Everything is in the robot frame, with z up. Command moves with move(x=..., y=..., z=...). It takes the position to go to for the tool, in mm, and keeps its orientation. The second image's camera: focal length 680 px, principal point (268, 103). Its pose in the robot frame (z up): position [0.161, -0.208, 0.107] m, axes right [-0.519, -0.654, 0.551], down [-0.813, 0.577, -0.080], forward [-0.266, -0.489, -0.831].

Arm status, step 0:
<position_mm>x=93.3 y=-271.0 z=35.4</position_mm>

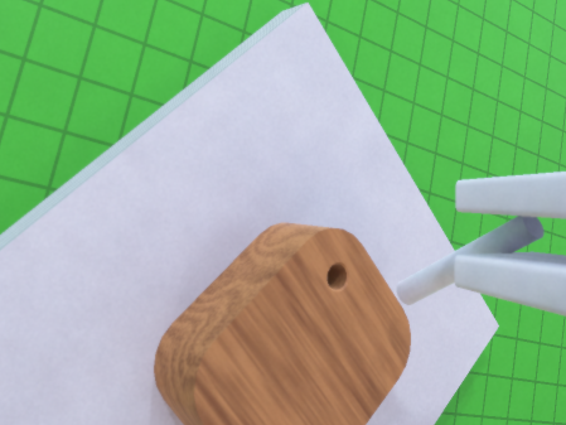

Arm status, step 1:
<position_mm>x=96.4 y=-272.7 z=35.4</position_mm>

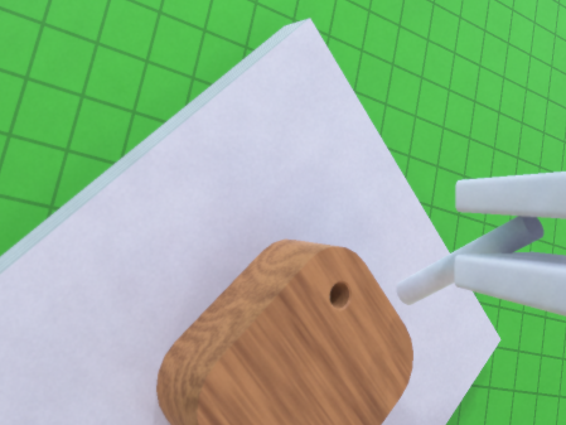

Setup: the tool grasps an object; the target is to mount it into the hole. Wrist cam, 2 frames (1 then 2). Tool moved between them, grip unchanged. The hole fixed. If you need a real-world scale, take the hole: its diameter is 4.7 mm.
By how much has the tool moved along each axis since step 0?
x=3.1 y=-1.7 z=0.0
